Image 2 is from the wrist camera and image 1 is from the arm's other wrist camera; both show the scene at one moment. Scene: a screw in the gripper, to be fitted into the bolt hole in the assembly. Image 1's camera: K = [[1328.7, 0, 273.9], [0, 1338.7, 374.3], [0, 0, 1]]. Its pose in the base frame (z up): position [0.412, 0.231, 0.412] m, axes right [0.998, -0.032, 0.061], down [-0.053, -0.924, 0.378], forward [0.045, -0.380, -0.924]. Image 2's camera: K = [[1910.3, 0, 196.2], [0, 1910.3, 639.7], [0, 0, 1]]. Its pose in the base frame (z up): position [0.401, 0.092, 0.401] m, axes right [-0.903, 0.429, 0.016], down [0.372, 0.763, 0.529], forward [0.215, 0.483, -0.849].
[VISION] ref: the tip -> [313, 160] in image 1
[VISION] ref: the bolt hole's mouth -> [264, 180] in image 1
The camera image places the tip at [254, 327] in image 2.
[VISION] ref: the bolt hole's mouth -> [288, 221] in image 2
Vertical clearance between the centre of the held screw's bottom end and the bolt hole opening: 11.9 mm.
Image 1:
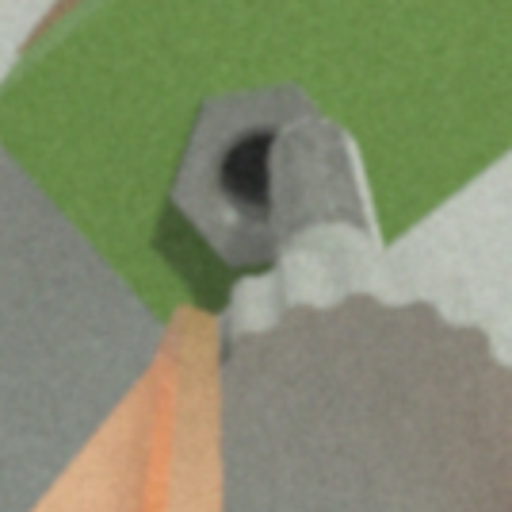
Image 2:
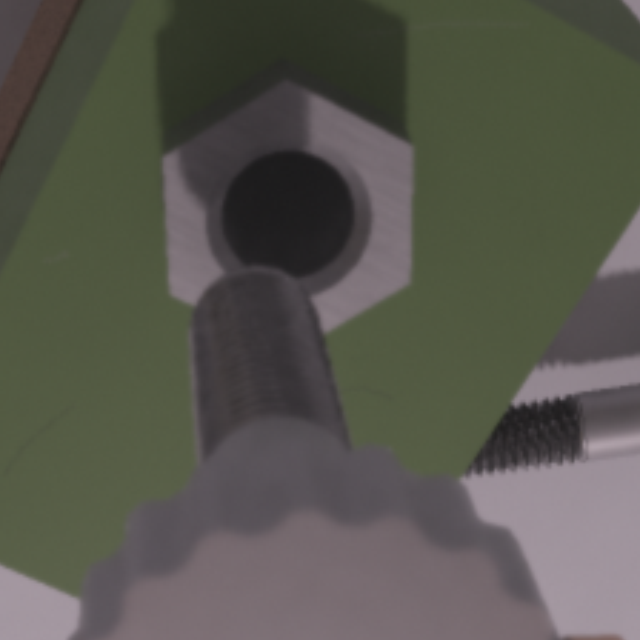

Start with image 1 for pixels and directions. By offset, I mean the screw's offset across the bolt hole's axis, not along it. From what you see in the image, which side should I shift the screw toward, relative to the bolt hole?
The left
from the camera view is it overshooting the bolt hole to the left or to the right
to the right
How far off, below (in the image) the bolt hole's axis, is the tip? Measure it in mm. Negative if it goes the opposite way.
-6.4
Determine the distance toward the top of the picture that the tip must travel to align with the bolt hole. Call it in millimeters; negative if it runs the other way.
-6.4
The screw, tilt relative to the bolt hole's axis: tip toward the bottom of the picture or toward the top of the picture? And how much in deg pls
up, 5 deg
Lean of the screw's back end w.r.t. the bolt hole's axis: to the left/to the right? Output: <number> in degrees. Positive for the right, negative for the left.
-2
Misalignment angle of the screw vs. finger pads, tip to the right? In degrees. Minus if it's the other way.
0
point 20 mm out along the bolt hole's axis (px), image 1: [270, 209]
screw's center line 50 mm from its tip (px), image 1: [330, 271]
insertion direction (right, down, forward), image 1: [-0.06, -0.38, 0.92]
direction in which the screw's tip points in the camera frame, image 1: [-0.02, -0.45, 0.89]
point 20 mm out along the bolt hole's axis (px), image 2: [298, 281]
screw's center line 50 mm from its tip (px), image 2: [278, 484]
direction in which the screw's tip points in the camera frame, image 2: [-0.02, -0.45, 0.89]
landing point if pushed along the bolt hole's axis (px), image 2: [250, 290]
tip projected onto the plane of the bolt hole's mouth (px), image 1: [307, 145]
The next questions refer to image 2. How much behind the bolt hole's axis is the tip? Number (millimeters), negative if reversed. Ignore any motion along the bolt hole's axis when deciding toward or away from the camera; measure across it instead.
8.2
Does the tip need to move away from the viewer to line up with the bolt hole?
no
